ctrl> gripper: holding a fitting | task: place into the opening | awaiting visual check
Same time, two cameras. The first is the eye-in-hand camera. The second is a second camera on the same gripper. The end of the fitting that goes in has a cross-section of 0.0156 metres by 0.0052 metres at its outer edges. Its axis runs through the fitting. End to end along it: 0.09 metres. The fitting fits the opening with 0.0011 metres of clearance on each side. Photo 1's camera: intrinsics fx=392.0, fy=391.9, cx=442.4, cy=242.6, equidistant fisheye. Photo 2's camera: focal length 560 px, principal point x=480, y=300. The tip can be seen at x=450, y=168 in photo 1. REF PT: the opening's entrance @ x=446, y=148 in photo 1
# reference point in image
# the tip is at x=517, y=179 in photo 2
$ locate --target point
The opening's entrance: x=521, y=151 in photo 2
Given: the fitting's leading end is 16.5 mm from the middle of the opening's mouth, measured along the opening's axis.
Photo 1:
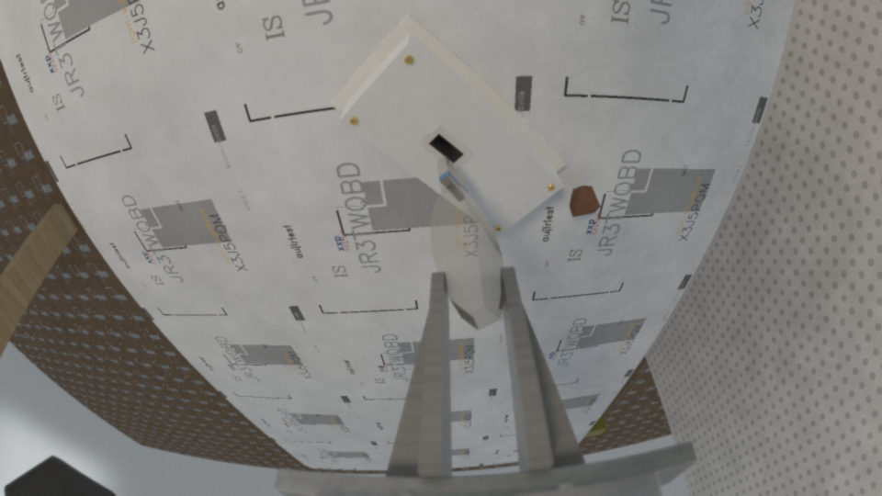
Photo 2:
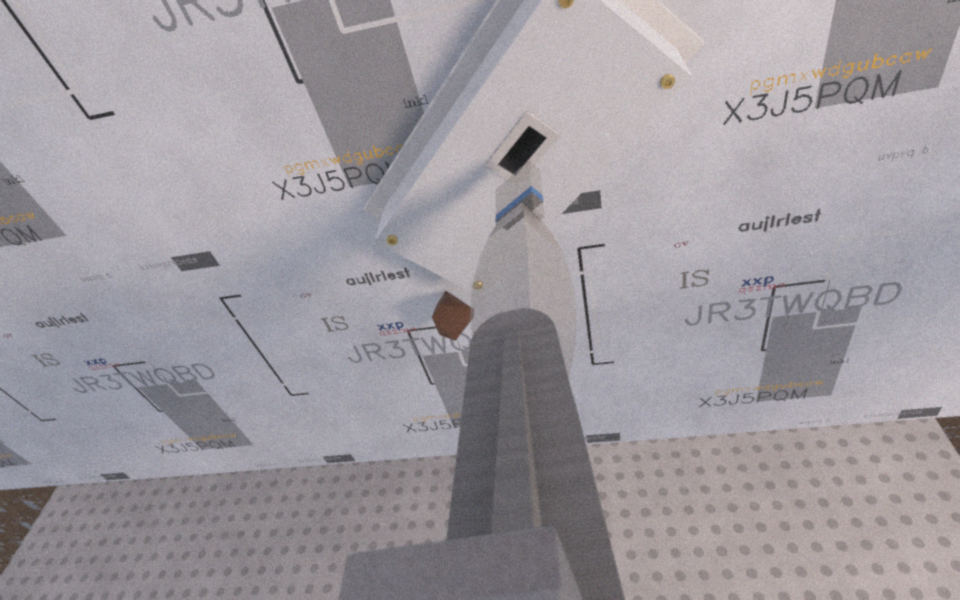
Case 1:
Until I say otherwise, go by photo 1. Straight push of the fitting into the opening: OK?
Not yet. Swing the fitting's tail end 2.7 degrees to the left, pivoting on its tip. Roll it 9.3 degrees anticlockwise, as seen from its tail end. Shift the fitting 1.7 mm nearer to the camera. Then push it straight in.
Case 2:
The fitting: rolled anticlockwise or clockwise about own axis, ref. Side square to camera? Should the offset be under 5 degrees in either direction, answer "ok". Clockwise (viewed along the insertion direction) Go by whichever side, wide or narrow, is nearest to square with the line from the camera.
Anticlockwise
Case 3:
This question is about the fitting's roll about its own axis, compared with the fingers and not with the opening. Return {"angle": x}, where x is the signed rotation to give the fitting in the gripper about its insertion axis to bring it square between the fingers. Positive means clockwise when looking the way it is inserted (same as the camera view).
{"angle": 31.0}
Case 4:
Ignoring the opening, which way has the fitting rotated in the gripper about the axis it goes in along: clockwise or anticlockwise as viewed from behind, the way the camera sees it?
anticlockwise
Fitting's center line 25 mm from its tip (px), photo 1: x=456, y=198
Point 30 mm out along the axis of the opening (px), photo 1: x=450, y=181
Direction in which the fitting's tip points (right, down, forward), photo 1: [-0.10, -0.67, 0.73]
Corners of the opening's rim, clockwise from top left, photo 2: x=528, y=126, x=546, y=137, x=515, y=174, x=498, y=164
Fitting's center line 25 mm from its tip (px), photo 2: x=519, y=227
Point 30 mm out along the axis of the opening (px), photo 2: x=522, y=199
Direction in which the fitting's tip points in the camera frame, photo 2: [0.02, -0.72, 0.69]
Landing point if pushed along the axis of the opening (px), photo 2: x=517, y=154
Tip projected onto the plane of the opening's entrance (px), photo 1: x=448, y=151
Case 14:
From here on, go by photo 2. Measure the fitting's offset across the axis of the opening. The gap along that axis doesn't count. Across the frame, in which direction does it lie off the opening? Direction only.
left
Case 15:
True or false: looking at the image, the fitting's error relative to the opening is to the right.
False
